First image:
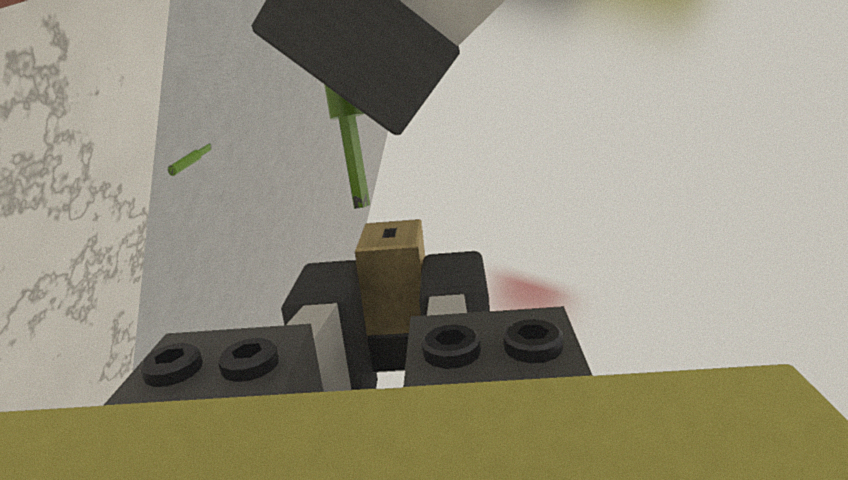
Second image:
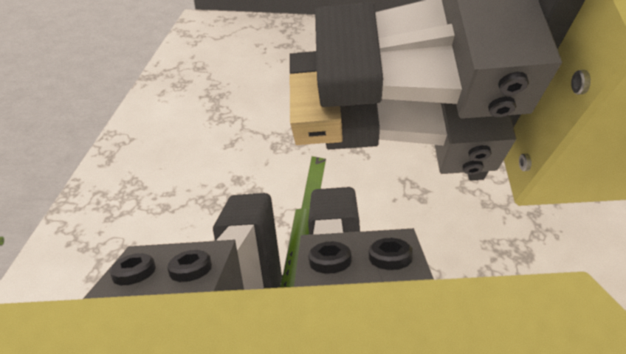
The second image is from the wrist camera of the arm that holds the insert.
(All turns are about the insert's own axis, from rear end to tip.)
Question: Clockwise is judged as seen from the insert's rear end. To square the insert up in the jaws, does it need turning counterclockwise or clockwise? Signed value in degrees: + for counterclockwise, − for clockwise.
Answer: +8.2
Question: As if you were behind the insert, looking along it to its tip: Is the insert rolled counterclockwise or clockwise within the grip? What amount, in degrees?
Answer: Clockwise, 8.2 degrees
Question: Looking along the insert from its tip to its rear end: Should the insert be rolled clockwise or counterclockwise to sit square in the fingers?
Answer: Clockwise
